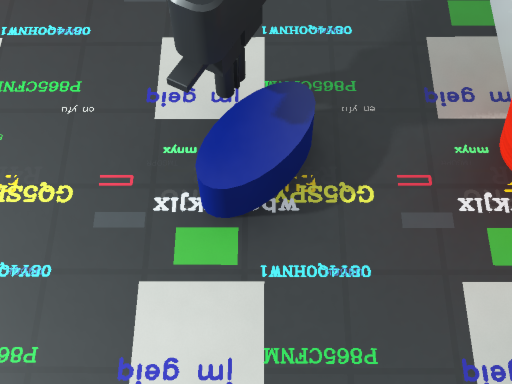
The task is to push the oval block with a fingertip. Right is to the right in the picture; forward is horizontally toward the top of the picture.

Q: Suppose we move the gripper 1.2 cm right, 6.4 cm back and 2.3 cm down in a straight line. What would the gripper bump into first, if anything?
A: The oval block
